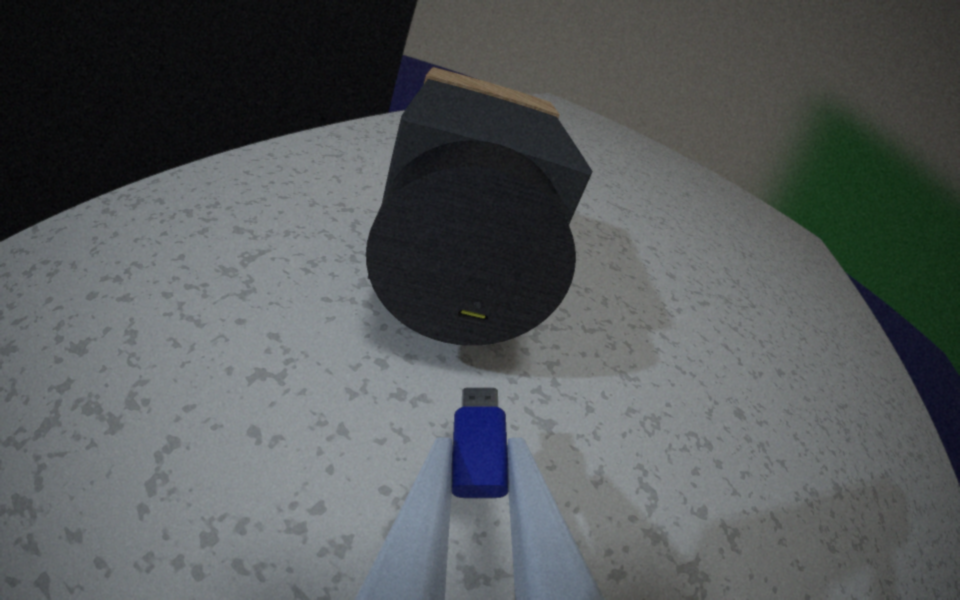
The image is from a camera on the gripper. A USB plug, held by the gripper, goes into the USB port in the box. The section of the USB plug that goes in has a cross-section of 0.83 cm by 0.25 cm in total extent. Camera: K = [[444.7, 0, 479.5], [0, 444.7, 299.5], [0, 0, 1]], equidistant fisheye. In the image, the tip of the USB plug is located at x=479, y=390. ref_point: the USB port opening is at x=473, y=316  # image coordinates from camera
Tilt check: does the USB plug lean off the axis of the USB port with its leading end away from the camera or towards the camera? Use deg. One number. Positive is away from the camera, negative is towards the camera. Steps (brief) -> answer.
If it were straight, the USB plug would be seen about 49° from end-on
It's seen about 49° from end-on
Its rear end leans 49 - 49 = 0°
=> 0
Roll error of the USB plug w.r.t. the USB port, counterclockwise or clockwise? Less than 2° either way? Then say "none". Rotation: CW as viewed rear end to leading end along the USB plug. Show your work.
Across its leading end, its midline runs from x=462, y=390 to x=497, y=390
Matched to the USB port, that would run from x=462, y=387 to x=496, y=393
So it's rolled about 17° counterclockwise
=> Counterclockwise
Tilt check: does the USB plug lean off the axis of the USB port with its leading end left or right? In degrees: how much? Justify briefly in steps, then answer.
Leading end at x=479, y=390
20 mm back along its center line: x=479, y=464
If it were straight, that would be at x=479, y=464
The difference has a component of 0.0 px left
At about 5.0 px/mm, that's 0.0 / 5.0 = 0.0 mm
Its rear end leans asin(0.0 / 20) = 0° that way
=> 0°
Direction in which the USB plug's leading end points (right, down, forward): [0.00, -0.60, 0.80]
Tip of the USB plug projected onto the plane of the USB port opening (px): x=479, y=315
